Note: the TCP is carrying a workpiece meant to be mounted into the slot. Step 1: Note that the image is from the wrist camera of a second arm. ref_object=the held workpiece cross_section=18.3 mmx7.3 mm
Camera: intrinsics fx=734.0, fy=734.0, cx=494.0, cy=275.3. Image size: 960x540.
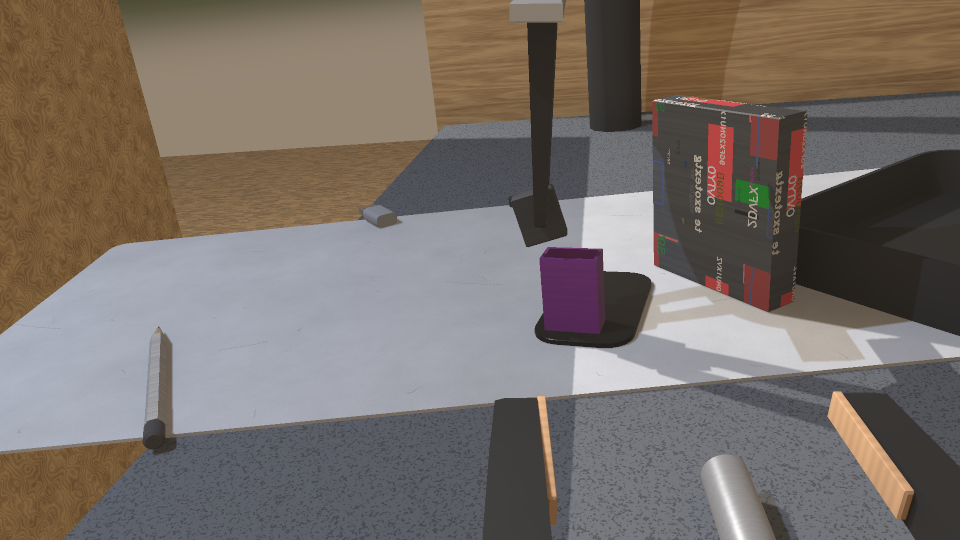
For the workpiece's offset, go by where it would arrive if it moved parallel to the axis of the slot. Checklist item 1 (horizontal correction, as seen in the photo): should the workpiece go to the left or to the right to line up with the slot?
Right

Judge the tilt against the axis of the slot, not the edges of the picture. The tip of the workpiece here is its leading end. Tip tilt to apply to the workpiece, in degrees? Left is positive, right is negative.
+14°

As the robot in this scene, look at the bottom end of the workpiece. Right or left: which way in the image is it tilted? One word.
right

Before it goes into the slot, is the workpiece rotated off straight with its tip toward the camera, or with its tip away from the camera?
It's rotated with its tip toward the camera.
